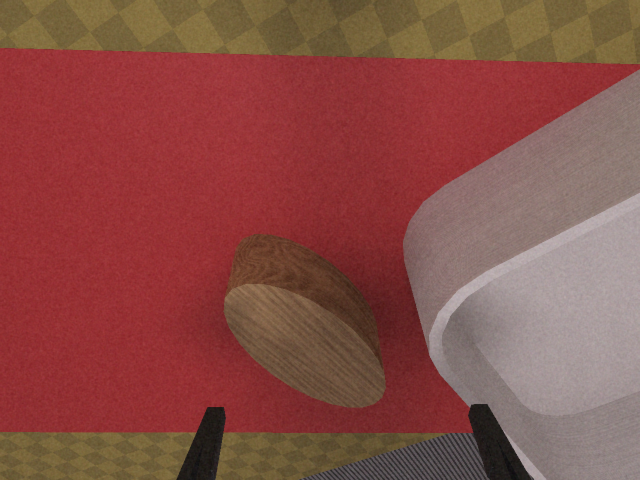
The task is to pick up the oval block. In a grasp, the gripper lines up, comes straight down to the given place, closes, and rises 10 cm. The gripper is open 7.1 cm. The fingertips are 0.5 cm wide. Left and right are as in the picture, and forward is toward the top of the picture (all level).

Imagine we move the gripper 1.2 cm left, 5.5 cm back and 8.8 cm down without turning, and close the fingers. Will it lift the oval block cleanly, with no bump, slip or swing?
Yes

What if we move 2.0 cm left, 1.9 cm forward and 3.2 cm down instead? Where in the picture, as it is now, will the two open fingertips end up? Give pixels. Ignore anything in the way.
(170, 291) and (390, 290)

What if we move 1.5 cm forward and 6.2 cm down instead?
(245, 245) and (431, 244)
